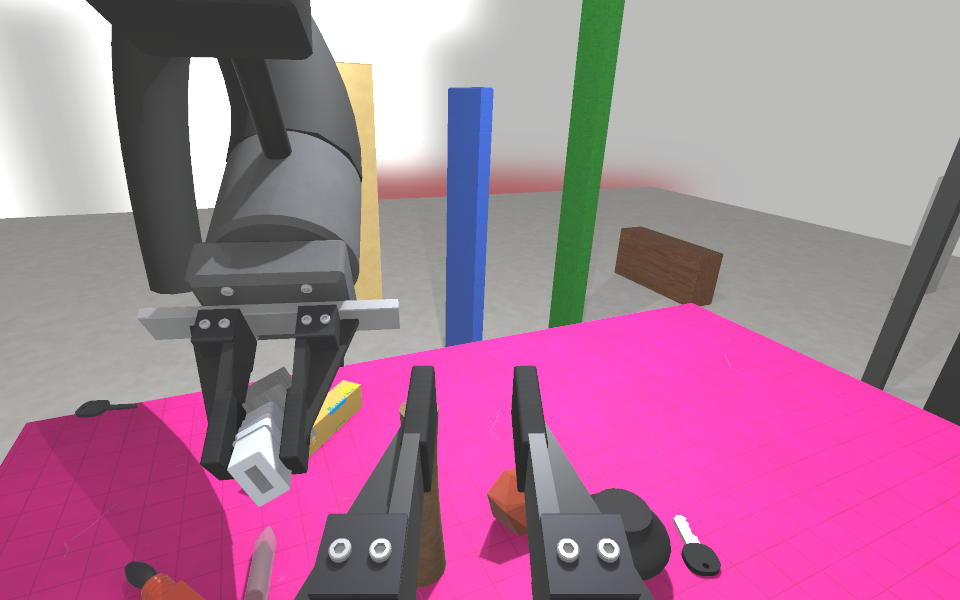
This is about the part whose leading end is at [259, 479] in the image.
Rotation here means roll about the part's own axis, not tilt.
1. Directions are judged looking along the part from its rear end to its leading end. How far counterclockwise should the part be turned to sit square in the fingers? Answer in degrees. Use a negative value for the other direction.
25
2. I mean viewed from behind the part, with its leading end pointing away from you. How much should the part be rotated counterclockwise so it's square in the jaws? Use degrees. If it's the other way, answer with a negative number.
25
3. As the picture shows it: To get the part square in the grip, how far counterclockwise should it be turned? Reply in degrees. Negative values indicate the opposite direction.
-25
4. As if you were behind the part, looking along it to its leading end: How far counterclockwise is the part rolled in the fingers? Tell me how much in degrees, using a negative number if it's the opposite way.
-25
